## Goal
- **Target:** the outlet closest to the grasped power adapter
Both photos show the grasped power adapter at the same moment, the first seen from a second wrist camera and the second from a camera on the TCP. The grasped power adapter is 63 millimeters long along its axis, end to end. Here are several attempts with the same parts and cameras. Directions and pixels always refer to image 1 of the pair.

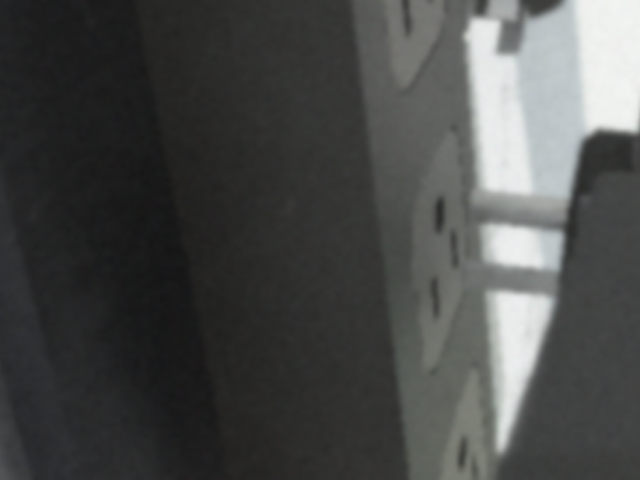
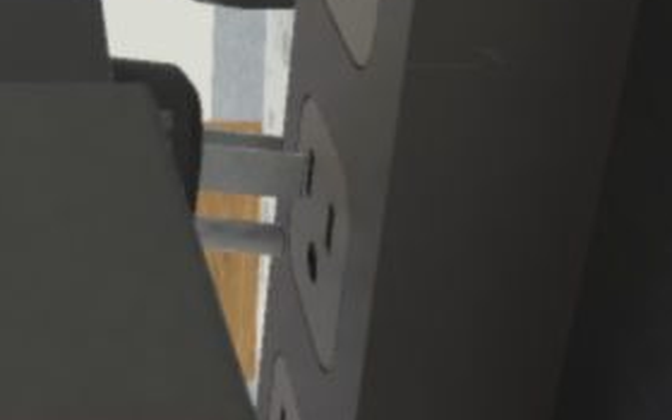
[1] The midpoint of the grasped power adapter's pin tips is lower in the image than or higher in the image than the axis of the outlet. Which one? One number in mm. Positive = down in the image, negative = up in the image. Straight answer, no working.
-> -3.6
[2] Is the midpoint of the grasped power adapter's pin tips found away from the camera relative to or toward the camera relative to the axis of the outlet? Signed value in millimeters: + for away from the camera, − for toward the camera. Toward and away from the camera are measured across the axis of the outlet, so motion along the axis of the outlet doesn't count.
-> 5.4
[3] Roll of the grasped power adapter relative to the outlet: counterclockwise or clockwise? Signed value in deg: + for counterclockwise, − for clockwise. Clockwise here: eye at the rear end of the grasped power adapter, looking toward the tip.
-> 22
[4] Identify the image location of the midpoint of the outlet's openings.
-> (442, 246)
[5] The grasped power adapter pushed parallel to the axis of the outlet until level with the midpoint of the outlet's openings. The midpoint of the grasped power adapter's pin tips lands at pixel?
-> (452, 223)

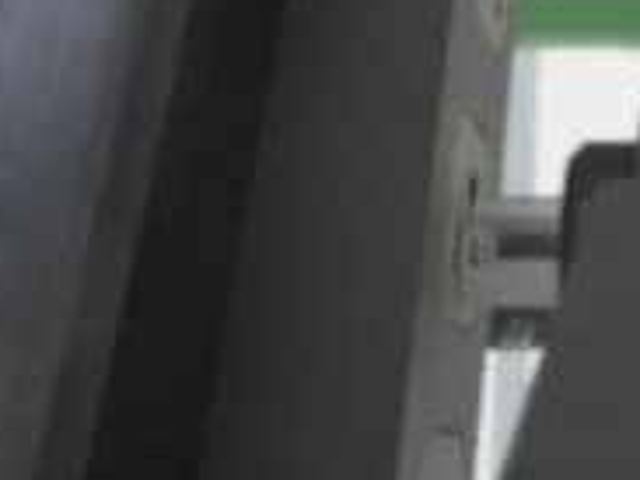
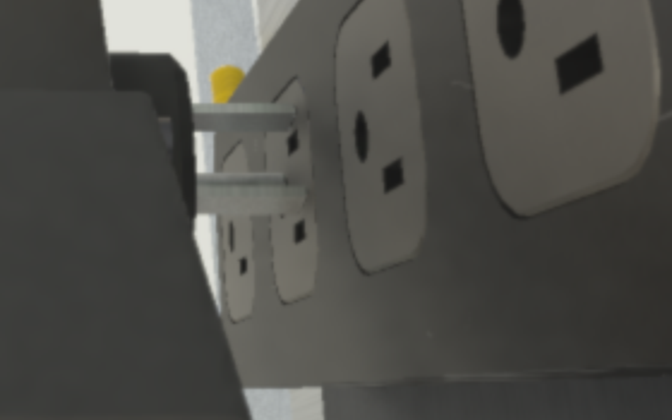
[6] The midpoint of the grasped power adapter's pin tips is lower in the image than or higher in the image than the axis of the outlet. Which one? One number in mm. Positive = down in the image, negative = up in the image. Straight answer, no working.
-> 4.5
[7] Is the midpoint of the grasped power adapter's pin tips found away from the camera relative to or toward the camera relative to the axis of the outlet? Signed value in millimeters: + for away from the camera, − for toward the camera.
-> 1.3
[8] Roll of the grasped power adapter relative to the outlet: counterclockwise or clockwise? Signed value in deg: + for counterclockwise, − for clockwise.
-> 15
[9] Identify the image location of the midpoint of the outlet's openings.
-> (469, 222)
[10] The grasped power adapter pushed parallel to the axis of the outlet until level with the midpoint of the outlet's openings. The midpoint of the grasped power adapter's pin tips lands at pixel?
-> (469, 250)

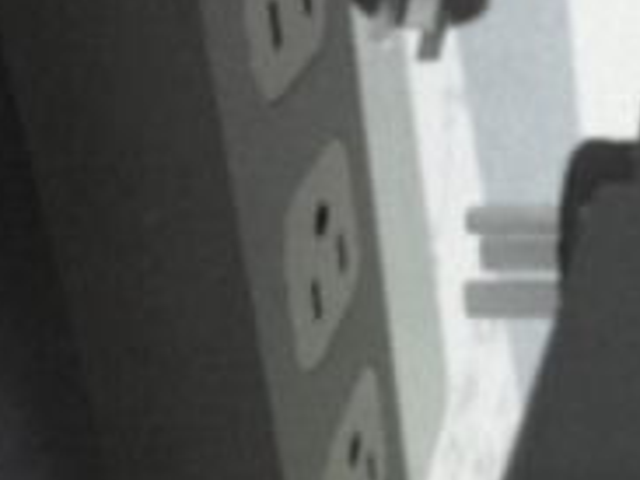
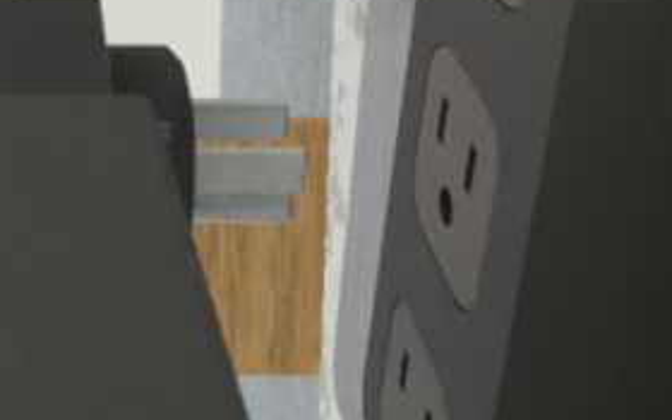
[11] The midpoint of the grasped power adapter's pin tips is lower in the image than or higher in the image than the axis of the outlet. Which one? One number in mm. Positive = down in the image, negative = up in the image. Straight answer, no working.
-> 0.0
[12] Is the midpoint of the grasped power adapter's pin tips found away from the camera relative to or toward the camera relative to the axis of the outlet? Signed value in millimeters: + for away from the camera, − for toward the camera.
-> 0.0
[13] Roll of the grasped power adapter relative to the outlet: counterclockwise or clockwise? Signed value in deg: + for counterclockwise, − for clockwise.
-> 0
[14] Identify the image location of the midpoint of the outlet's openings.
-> (325, 250)
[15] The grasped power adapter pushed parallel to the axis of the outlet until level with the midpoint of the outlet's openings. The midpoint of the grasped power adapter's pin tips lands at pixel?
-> (325, 250)
